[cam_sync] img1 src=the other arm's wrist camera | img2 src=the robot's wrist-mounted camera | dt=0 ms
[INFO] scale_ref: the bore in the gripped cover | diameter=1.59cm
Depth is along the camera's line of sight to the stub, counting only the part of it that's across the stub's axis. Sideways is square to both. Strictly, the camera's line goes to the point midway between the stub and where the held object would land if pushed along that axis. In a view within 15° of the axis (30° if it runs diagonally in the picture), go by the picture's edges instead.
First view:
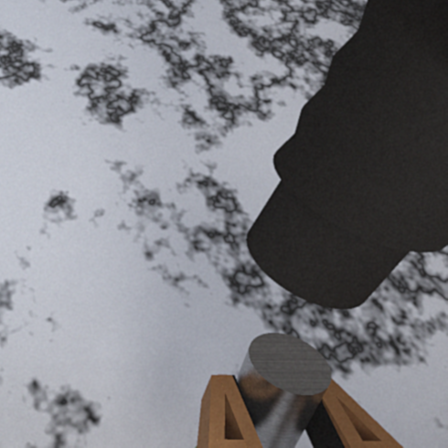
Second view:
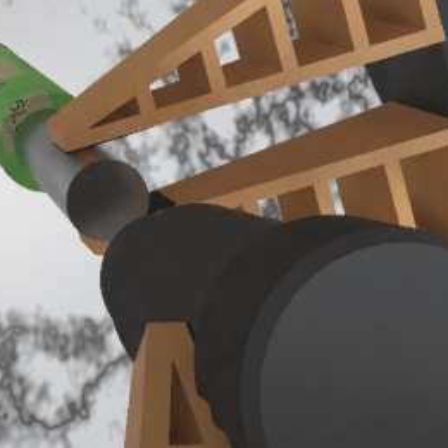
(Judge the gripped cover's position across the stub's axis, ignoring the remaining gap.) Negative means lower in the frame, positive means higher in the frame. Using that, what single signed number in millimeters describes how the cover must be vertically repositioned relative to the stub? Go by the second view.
+4.9 mm

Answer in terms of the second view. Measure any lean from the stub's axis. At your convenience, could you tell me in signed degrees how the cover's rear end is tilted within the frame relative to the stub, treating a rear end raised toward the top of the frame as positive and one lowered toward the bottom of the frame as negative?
+11°

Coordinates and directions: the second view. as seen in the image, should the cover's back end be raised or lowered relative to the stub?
it should be lowered.
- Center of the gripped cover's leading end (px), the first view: (304, 263)
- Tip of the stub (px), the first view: (289, 362)
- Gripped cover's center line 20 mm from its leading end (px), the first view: (378, 165)
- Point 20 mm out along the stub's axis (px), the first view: (325, 285)
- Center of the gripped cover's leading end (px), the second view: (164, 279)
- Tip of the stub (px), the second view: (107, 200)
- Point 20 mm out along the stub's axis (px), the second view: (145, 238)
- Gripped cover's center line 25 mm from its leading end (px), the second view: (231, 312)
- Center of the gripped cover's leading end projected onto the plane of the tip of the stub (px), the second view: (115, 228)
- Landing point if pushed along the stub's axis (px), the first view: (262, 361)

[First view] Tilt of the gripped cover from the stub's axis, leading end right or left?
Left
